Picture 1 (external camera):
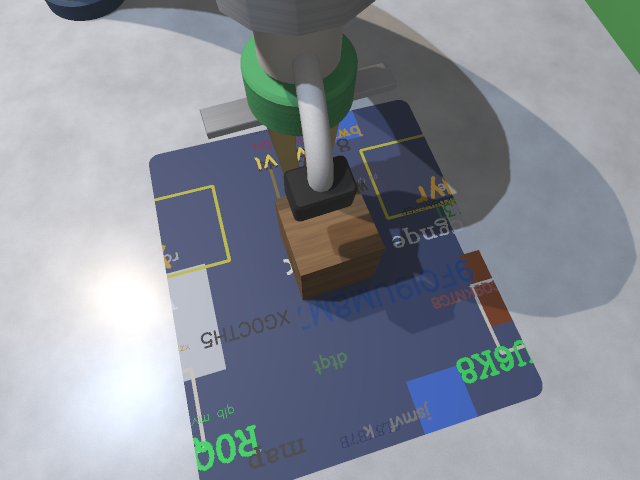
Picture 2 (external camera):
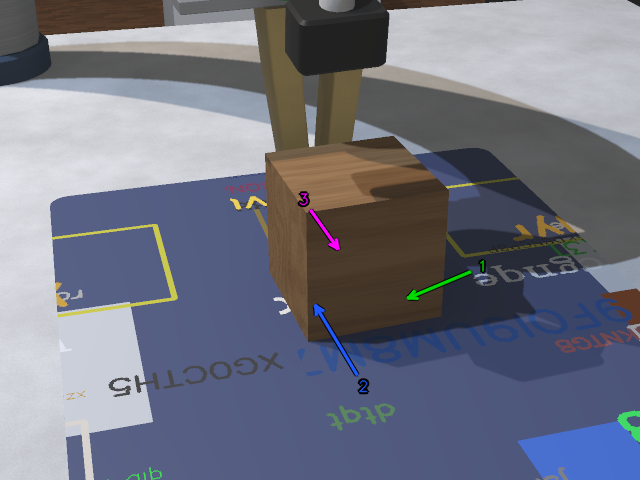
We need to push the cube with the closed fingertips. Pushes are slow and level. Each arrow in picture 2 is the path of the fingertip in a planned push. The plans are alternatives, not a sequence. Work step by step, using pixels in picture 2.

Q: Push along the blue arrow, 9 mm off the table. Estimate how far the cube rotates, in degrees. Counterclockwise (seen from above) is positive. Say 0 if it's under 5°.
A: Center of mass: [352, 234]
Path: [356, 374] to [315, 305]
Looking along the push, its line passes 23 mm left of the center of mass.
Pushing on the left turns it clockwise.
Answer: -10

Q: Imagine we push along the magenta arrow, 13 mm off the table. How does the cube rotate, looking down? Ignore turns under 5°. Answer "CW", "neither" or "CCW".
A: Center of mass: [352, 234]
Path: [311, 210] to [337, 248]
The line of the push goes through the center of mass.
That leaves almost no lever to turn it.
Answer: neither
